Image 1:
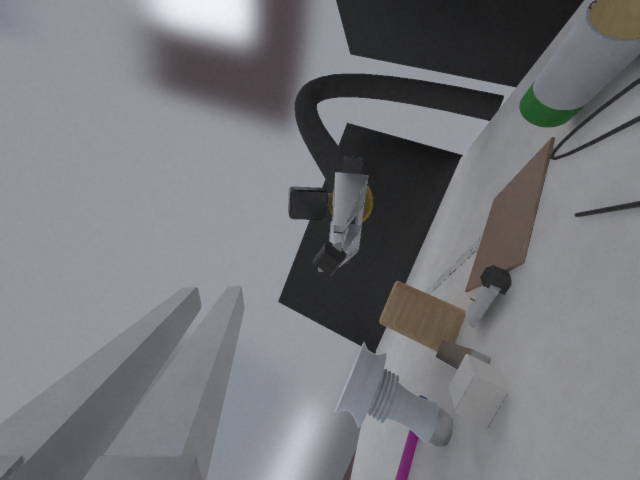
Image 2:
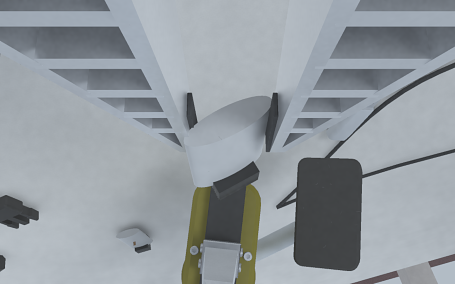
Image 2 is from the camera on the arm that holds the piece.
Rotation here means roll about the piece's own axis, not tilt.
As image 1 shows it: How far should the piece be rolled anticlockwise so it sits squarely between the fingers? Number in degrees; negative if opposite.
30
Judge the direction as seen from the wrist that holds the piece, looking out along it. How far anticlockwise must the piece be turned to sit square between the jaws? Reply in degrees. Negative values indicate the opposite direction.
-30
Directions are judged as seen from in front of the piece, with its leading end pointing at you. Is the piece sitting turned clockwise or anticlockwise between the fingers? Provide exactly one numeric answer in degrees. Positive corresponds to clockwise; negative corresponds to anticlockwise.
30
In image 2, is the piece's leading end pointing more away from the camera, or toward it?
away
